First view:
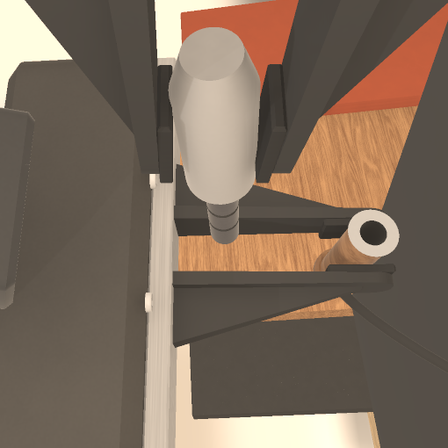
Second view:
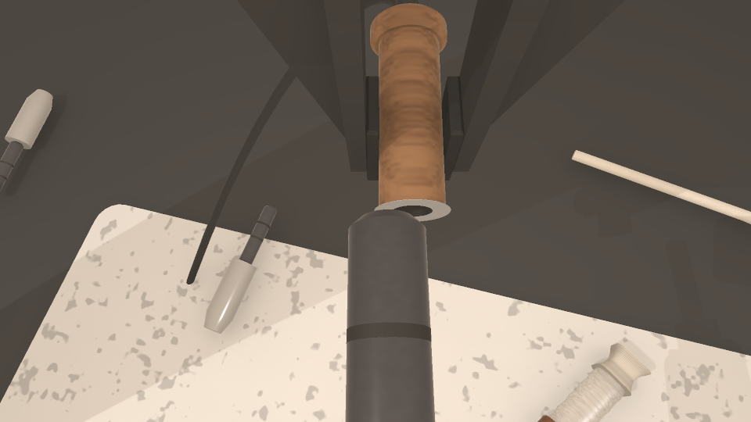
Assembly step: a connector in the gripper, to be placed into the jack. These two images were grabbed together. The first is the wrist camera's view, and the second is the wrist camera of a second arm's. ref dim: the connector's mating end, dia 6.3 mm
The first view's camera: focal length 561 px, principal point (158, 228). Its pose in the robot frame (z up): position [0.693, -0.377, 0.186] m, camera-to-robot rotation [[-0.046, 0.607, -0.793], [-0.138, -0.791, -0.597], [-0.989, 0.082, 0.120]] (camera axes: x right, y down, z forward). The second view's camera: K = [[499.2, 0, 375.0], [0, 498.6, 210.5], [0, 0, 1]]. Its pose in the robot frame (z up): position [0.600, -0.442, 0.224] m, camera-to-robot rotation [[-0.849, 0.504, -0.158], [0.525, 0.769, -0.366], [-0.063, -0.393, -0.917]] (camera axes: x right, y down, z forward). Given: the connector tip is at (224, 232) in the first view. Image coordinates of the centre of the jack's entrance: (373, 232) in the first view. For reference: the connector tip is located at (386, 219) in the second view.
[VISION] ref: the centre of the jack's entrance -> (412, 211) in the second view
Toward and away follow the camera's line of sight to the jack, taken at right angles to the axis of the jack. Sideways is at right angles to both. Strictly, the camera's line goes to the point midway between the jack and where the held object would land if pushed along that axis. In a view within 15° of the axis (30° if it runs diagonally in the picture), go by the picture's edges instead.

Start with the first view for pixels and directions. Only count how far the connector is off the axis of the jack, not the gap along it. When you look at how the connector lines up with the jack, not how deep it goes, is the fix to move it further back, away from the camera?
Yes
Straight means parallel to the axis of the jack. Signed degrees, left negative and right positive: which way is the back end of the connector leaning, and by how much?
-5°
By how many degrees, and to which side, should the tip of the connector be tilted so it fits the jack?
5° to the left
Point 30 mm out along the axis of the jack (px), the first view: (423, 180)
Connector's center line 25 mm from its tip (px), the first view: (221, 184)
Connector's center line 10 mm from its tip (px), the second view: (388, 343)
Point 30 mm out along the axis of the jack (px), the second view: (416, 410)
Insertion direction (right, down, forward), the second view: [0.00, -0.96, 0.29]
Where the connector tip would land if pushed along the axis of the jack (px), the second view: (385, 90)
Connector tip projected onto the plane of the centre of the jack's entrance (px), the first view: (220, 249)
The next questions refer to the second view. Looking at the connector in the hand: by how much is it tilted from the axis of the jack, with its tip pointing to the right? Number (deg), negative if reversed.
-1
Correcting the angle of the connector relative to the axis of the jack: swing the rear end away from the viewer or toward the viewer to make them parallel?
Away
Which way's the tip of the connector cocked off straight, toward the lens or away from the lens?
Away
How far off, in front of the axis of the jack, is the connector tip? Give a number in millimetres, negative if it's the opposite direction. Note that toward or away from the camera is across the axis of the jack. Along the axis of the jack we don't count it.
+37.7
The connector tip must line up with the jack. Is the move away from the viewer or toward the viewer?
Away
